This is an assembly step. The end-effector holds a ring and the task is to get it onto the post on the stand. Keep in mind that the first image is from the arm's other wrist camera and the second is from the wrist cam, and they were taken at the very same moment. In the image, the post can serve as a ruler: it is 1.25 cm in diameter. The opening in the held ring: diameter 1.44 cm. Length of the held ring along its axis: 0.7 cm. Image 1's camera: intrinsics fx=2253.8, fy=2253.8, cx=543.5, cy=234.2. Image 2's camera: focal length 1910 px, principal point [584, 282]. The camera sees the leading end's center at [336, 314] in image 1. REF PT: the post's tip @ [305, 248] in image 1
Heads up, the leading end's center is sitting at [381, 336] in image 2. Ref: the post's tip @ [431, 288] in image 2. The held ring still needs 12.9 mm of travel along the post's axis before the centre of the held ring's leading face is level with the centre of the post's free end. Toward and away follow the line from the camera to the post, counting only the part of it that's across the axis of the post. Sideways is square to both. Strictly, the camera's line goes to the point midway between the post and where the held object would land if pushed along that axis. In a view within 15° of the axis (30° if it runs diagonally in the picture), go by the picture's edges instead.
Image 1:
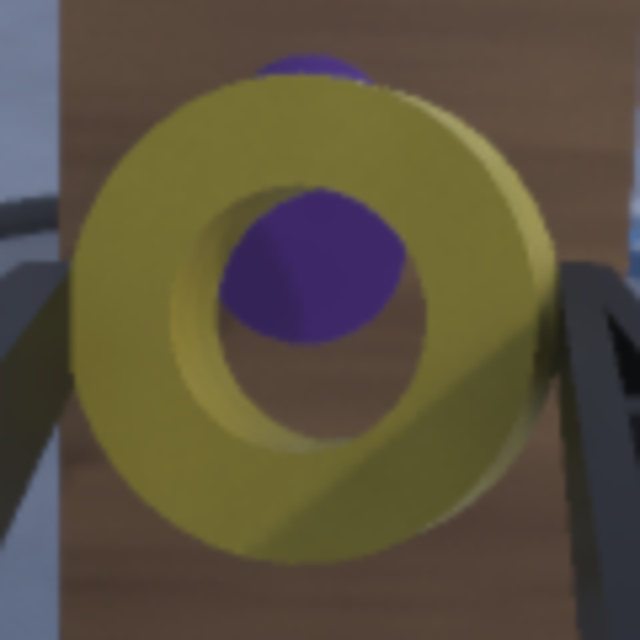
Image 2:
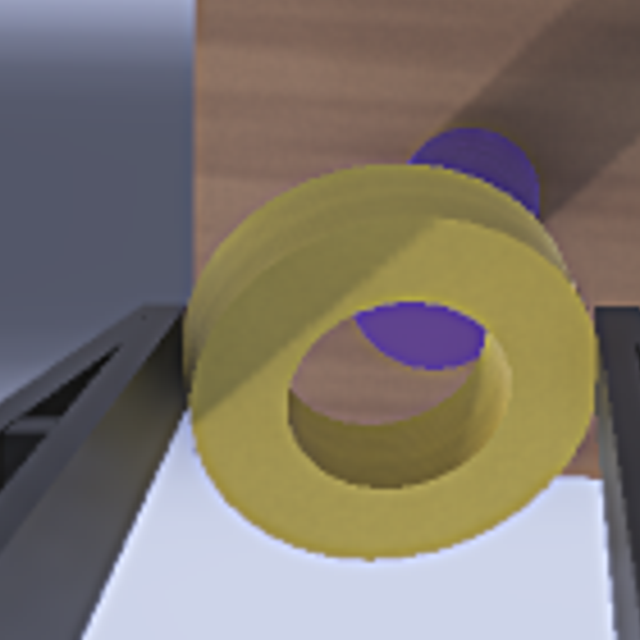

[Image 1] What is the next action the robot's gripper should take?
Tilt the ring's rear end 17° right and 16° to the far side, pivoting on its leading end. Shift the ring 1.9 mm left. Then guide it straight on.
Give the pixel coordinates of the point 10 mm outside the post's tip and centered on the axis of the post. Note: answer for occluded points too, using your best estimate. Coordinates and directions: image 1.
[303, 296]
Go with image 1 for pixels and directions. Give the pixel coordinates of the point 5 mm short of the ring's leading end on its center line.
[310, 317]
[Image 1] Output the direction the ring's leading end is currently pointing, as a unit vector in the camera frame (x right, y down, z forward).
[0.19, 0.01, 0.98]
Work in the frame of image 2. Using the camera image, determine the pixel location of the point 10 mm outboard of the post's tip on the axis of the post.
[415, 327]
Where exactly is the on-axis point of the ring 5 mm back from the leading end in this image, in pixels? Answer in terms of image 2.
[393, 377]
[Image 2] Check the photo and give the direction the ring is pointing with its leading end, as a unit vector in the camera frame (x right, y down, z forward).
[-0.24, -0.51, 0.83]
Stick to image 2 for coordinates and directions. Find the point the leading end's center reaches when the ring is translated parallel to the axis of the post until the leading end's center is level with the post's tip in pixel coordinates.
[405, 285]
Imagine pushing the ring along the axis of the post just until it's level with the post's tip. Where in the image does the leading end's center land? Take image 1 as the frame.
[335, 251]
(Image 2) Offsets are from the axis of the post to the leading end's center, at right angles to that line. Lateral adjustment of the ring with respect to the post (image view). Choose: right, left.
Right
